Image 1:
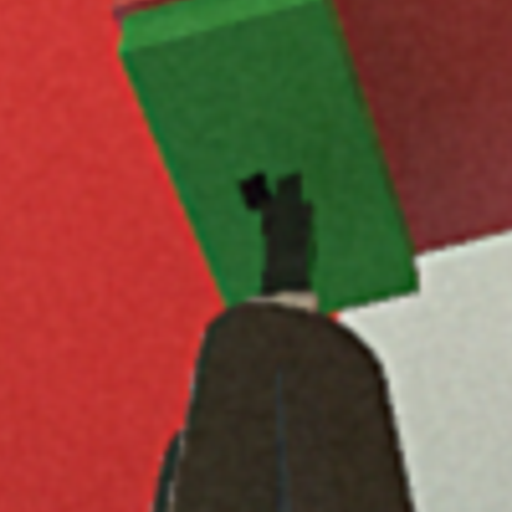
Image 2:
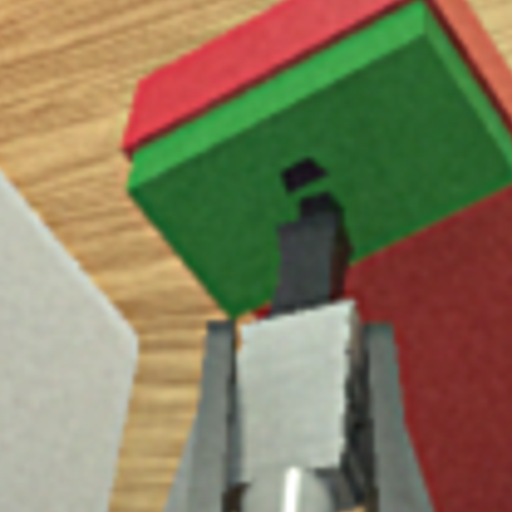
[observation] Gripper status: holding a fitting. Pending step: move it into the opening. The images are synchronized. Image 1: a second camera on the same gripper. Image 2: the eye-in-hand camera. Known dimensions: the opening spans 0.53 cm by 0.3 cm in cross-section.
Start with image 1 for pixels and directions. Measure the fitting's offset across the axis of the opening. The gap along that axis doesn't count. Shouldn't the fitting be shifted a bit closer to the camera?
No

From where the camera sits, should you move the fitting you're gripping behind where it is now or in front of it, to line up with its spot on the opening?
Behind

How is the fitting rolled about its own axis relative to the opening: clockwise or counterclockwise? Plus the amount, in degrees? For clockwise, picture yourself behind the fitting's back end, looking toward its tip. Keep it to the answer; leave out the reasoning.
Clockwise, 13°

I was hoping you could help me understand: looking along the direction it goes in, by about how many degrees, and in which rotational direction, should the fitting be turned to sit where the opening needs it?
13° counterclockwise

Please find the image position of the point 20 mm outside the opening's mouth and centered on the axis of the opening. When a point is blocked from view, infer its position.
(251, 321)

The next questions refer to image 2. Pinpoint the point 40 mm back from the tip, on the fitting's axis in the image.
(292, 472)

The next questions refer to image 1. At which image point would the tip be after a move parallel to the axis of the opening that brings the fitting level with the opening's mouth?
(289, 185)

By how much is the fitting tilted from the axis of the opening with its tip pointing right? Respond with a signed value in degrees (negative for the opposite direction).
1

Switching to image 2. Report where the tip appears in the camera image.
(319, 203)

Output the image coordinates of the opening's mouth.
(301, 174)

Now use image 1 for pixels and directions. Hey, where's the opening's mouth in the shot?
(256, 193)

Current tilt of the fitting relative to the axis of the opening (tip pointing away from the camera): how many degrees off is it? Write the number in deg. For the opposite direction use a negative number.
-2

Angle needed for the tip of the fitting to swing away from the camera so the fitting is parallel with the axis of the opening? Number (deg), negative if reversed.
2

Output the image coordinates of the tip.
(289, 190)

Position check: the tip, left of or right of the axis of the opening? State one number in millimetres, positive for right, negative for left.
3

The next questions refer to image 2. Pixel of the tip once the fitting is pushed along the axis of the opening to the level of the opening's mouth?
(319, 198)

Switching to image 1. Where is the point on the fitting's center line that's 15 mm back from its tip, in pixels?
(287, 288)
